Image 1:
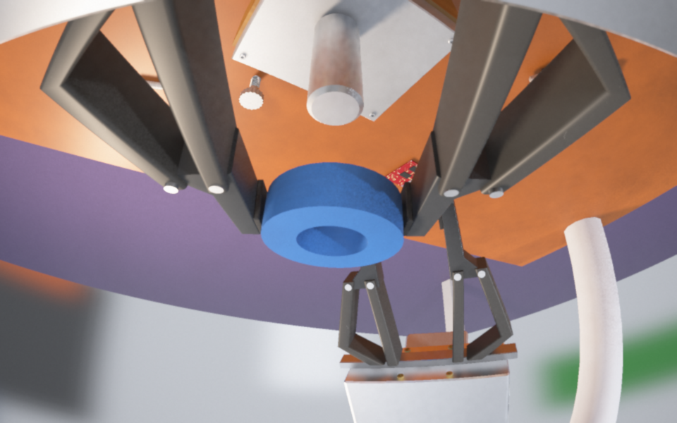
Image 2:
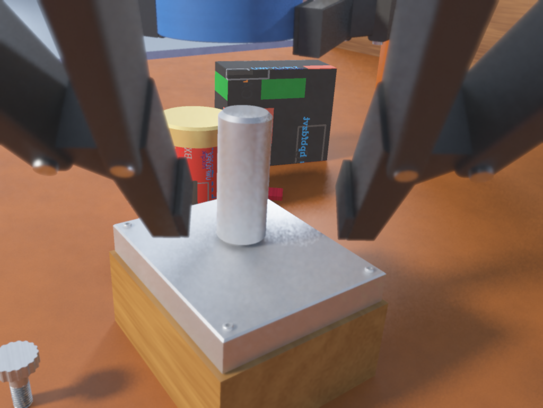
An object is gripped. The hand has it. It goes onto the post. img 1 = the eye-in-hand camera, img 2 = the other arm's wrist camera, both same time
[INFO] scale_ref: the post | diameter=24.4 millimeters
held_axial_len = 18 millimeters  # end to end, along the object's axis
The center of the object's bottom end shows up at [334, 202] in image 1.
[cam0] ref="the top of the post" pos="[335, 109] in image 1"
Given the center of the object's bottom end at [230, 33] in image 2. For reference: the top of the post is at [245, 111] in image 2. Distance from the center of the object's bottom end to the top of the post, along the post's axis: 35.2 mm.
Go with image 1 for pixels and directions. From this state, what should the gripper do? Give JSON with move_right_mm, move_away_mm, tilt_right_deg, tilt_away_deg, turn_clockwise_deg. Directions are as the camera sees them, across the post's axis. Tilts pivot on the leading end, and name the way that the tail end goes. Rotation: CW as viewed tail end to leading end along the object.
{"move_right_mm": -0.2, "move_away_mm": -18.1, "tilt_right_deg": 2, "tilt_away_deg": 0, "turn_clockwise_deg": 0}
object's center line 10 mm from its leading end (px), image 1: [333, 224]
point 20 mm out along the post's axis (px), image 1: [334, 145]
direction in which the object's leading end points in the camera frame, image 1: [0.04, -0.87, 0.49]
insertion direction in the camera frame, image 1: [0.01, -0.87, 0.49]
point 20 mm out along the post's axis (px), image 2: [247, 65]
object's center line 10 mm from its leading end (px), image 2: [229, 5]
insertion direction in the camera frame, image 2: [-0.06, 0.90, 0.43]
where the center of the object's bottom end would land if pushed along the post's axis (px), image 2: [228, 121]
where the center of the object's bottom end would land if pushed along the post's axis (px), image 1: [335, 137]
